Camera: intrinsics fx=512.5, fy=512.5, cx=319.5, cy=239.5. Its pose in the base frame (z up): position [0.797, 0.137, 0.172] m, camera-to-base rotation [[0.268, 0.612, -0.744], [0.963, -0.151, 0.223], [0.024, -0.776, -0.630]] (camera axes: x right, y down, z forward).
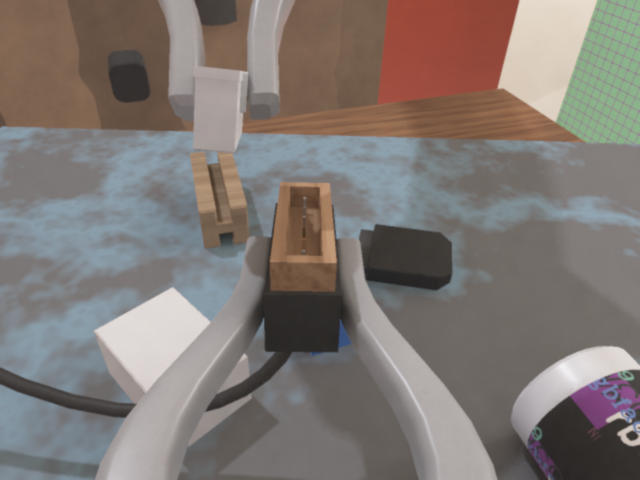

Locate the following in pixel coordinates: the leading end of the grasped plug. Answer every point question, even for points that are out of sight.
[221, 140]

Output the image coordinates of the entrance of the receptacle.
[304, 216]

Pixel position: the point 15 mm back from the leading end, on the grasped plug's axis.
[224, 76]

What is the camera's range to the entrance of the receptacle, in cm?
13.3 cm

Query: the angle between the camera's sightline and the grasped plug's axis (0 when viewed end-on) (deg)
83 degrees

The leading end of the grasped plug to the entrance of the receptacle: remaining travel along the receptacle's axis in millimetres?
18.9 mm

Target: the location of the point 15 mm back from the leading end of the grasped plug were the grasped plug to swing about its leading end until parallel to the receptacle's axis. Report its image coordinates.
[217, 77]

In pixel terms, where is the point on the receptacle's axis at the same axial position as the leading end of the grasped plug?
[305, 146]

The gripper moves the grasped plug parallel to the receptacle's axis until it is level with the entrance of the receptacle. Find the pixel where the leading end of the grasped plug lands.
[225, 210]

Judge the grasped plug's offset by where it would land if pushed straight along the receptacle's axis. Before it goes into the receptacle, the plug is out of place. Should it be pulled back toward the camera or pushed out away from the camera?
Pulled back

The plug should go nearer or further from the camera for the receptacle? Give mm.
Nearer, 4.4 mm.

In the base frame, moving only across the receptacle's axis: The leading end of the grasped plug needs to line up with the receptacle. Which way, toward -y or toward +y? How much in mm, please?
+y, 19.3 mm

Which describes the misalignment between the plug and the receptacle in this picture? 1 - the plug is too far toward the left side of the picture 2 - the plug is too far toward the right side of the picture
1

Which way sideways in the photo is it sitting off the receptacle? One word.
left

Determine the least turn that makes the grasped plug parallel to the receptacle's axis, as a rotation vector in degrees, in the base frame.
[7, 11, 1]

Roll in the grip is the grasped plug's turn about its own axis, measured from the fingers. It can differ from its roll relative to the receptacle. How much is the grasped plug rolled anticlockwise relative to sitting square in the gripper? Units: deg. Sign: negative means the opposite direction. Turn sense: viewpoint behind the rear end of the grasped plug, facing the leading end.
2

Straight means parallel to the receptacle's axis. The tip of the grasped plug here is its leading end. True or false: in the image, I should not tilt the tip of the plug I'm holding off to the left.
True

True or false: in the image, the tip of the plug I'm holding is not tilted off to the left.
False

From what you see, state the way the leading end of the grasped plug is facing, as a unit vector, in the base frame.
[0.34, -0.18, -0.92]

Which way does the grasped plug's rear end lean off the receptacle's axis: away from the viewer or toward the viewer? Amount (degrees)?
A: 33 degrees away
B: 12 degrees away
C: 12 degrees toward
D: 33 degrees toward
B

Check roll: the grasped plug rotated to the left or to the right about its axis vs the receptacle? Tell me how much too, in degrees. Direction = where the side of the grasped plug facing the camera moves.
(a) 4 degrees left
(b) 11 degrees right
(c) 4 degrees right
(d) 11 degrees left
c

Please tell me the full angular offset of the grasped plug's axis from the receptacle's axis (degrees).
13 degrees
